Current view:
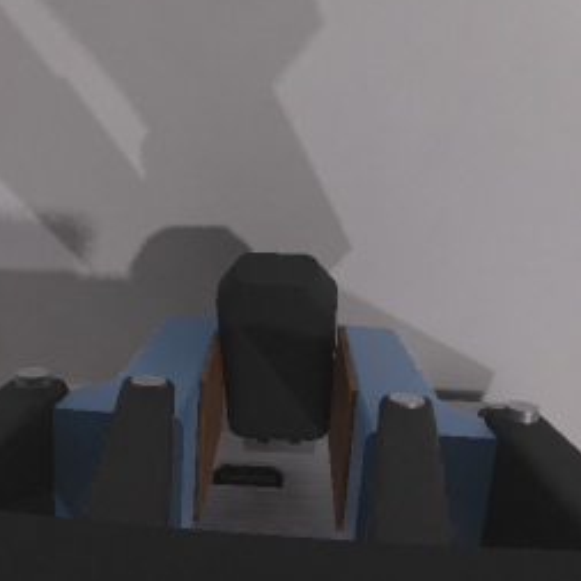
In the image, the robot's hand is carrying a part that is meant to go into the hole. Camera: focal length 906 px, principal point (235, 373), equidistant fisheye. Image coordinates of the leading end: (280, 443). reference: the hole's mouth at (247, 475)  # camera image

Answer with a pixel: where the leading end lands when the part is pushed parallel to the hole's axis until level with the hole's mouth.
(278, 460)
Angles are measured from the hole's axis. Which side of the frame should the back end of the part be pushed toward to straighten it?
Right
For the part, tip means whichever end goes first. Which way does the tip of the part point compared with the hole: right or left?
Right
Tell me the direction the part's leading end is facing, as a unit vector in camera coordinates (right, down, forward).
[0.05, 0.61, 0.79]
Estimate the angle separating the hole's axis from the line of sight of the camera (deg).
31°
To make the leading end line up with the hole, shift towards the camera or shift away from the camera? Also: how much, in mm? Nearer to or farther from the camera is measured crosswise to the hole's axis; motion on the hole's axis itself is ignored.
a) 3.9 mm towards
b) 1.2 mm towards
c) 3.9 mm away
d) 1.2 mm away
a
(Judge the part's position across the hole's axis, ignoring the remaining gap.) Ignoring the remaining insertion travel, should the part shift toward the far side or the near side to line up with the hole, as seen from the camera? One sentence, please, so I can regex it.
It should shift toward the near side.
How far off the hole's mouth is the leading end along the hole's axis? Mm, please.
6.5 mm
